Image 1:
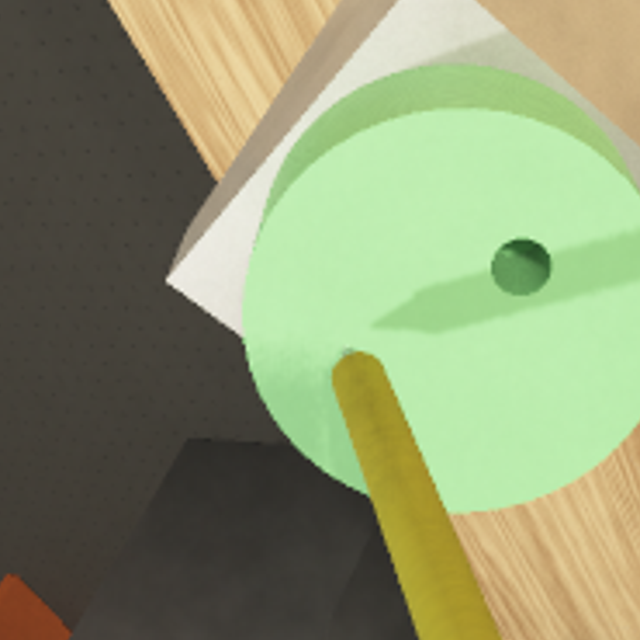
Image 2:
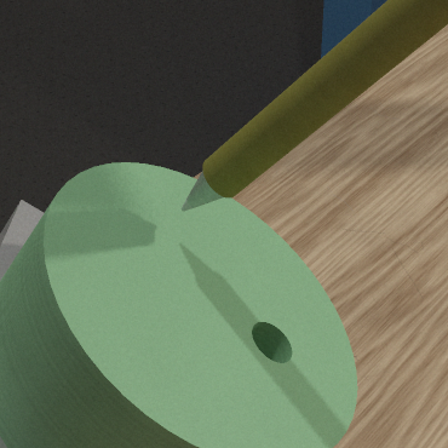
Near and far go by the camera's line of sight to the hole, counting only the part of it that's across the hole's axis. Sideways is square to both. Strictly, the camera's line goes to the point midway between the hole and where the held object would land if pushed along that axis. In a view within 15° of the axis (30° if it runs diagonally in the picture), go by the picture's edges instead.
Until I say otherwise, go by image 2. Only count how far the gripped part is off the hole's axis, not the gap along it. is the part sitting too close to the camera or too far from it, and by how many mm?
too far from the camera, 4.9 mm
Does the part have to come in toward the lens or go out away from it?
in
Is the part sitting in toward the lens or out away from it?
out
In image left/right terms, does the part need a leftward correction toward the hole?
No
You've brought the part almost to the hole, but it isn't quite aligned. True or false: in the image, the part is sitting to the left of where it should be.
True
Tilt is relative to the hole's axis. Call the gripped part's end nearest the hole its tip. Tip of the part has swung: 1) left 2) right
1
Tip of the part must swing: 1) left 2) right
2
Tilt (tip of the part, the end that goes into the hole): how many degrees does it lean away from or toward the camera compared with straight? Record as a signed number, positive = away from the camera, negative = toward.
5°
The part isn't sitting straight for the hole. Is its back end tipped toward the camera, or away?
Toward
